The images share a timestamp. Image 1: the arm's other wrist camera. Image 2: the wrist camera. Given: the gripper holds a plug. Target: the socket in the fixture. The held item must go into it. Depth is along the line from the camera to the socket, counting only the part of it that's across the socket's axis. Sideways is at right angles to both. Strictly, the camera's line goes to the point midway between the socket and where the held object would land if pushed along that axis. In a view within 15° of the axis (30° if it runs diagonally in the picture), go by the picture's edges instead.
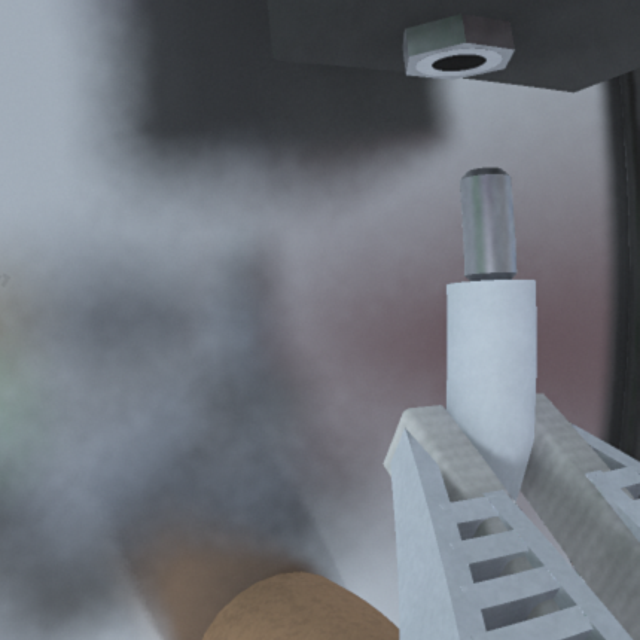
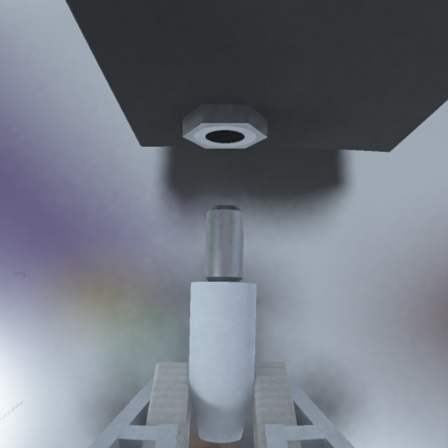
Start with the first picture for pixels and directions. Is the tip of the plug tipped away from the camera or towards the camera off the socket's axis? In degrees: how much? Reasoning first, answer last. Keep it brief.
Tip at (484, 171)
20 mm back along its center line: (491, 376)
If it were straight, that would be at (491, 375)
The difference has a component of 0.4 px towards the camera
At about 0.78 px/mm, that's 0.4 / 0.78 = 0.5 mm
Its rear end leans asin(0.5 / 20) = 1° that way, so its tip points away from the camera
Answer: Away, 1 deg
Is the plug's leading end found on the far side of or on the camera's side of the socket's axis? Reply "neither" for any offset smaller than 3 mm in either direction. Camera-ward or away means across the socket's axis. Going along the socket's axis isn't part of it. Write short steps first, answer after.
The first picture: tip at (484, 171), socket at (459, 62)
The second picture: tip at (225, 207), socket at (225, 136)
Let g be the gap along the axis, d the offset away from the first picture's camera, and s the offset to the right in the first picture
s ≈ 1.4 mm
In the first picture it looks 10.8 mm out along the axis: 0.96 g + 0.28 d = 10.8
In the second picture it looks 0.1 mm across the axis (right is positive): 0.63 d + 0.78 s = 0.1
Solving: g = 11.7 mm, d = -1.6 mm
Answer: neither
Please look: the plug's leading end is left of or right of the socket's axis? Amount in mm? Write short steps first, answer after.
Tip at (484, 171), socket at (459, 62)
Gap along the axis ≈ 11.7 mm
Pushed straight in, it lands at (471, 57)
Its miss has a component of 12.8 px right
Scale that way ≈ 9.07 px/mm
Offset = 12.8 / 9.07 = 1.4 mm
Answer: Right, 1.4 mm
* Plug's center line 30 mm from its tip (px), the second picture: (220, 415)
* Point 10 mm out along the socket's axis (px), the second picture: (224, 199)
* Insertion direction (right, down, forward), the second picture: [0.01, -1.00, 0.10]
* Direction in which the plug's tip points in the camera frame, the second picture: [0.02, -0.99, 0.12]
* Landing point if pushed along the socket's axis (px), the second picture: (225, 131)
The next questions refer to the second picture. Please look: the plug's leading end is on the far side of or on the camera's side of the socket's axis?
Camera's side
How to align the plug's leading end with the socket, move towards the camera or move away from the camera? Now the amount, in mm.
Away, 2.1 mm
